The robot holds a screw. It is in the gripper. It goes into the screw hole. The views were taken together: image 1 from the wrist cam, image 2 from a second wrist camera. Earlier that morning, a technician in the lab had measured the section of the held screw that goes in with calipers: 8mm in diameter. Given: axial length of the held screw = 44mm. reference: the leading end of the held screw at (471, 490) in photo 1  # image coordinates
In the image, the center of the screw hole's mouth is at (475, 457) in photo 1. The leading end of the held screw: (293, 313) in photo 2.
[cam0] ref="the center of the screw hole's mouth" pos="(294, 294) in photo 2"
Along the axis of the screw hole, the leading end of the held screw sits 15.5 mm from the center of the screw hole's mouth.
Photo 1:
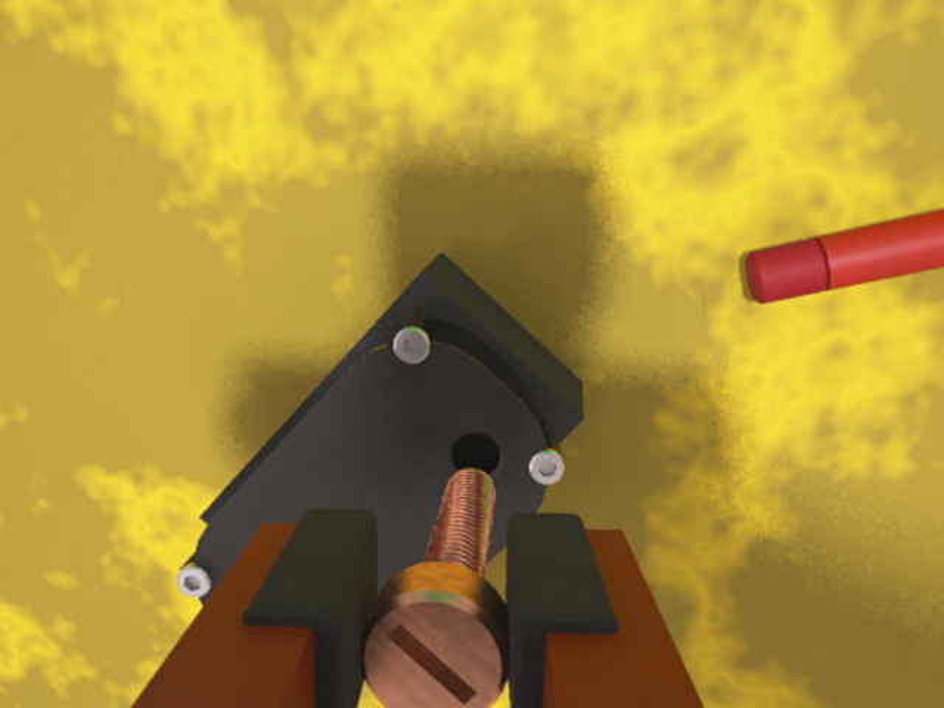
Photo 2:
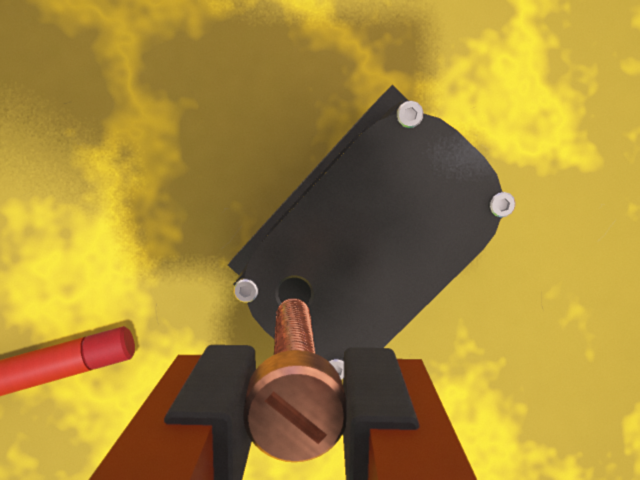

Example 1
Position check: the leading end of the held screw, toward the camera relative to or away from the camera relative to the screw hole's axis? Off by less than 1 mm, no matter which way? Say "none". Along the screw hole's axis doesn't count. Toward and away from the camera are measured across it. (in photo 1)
none

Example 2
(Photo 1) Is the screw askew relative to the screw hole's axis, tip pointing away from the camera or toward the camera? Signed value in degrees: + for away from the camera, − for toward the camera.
0

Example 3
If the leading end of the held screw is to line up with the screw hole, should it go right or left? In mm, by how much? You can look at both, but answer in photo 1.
Right, 0.6 mm

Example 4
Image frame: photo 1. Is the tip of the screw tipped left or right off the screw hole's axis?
Right

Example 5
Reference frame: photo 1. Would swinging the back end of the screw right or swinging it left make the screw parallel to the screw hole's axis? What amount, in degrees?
Right, 4 degrees

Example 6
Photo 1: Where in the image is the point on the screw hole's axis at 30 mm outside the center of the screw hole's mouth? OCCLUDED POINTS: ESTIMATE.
(474, 529)

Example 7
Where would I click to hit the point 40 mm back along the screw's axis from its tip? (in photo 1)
(437, 639)

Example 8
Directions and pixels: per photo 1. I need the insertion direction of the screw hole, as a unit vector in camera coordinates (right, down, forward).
[0.02, -0.18, 0.98]

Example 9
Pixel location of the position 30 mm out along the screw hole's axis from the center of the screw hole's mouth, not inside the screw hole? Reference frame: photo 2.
(285, 338)

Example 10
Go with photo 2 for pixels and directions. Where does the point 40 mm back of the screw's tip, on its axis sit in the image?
(295, 403)

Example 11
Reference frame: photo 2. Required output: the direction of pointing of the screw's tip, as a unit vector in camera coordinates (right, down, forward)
[-0.06, -0.17, 0.98]

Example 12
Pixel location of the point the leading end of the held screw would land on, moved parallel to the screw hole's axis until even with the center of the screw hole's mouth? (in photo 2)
(296, 293)

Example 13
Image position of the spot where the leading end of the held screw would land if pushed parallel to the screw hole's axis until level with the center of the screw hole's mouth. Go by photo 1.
(472, 458)
